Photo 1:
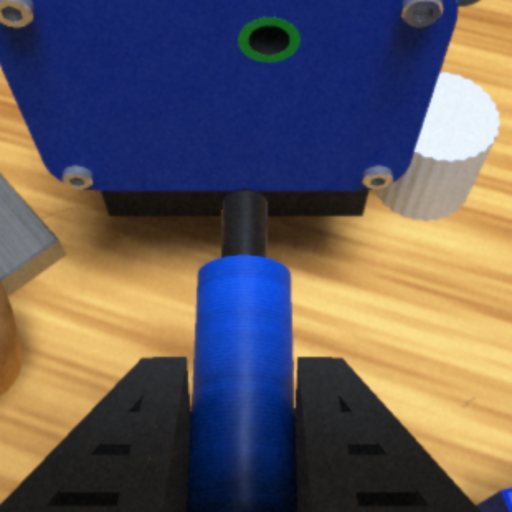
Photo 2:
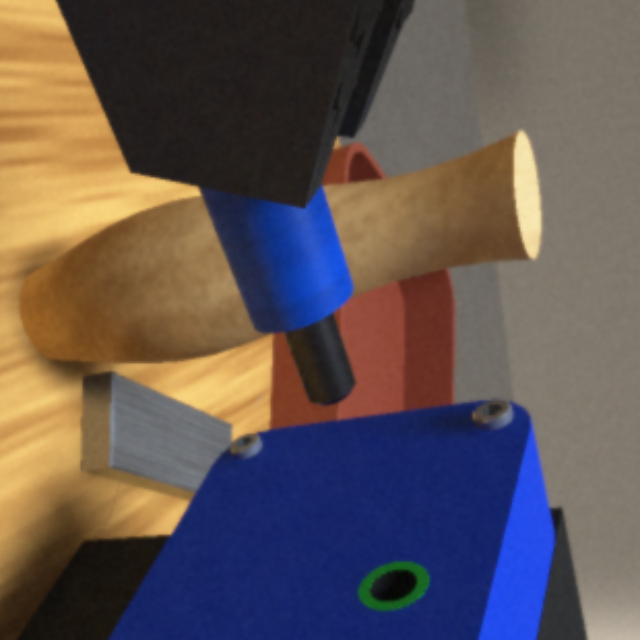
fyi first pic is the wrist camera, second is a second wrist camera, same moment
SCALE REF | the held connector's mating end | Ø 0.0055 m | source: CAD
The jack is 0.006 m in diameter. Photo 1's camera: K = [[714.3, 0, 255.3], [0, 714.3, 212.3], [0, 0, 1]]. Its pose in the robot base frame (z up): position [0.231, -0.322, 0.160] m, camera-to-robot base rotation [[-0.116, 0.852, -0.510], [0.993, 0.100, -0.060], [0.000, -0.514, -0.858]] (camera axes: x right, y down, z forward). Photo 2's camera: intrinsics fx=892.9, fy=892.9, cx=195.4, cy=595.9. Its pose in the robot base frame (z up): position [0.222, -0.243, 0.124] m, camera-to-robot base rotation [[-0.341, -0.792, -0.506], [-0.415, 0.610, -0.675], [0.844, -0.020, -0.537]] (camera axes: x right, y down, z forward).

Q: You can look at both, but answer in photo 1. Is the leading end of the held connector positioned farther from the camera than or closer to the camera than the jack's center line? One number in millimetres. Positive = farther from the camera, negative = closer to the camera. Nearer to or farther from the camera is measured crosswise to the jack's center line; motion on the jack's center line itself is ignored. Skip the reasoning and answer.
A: +0.6
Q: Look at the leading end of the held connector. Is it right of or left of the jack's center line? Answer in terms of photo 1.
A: Left
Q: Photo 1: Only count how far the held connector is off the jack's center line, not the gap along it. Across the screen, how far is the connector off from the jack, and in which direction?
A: 3.2 mm to the left
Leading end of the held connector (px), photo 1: [245, 196]
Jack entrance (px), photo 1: [269, 40]
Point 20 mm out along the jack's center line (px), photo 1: [270, 155]
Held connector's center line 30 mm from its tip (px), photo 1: [242, 444]
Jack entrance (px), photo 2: [393, 585]
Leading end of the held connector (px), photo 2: [333, 395]
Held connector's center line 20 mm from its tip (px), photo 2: [272, 220]
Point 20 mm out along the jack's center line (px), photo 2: [346, 455]
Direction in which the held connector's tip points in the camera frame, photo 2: [0.39, 0.72, 0.58]
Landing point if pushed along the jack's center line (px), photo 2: [394, 568]
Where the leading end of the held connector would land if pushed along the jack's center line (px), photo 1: [246, 43]
